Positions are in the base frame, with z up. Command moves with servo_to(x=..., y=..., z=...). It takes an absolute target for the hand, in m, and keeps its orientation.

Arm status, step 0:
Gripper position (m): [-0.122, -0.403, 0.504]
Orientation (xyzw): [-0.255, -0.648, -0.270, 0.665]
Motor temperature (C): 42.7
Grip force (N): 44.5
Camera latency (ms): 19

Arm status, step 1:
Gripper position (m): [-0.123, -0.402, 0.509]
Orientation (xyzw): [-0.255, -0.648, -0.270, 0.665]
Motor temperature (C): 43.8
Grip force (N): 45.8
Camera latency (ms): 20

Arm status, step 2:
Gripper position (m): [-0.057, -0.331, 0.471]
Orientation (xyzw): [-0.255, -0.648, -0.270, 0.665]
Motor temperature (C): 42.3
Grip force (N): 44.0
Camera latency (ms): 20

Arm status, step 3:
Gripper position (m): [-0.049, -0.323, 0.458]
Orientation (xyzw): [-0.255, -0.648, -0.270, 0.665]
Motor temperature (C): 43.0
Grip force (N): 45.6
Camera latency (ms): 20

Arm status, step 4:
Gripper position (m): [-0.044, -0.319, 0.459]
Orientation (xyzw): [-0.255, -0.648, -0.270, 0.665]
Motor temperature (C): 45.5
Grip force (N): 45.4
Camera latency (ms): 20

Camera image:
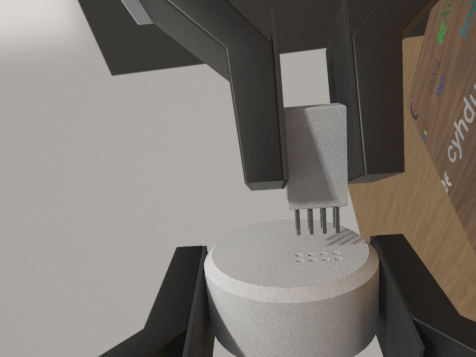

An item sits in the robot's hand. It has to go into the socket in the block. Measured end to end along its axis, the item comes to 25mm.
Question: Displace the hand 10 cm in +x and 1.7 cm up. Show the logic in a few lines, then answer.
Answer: Now at [-0.044, -0.319, 0.459]
Move by [0.100, 0.000, 0.017]
x: -0.044 + 0.100 = 0.056
y: -0.319 + 0.000 = -0.319
z: 0.459 + 0.017 = 0.476
=> servo_to(x=0.056, y=-0.319, z=0.476)
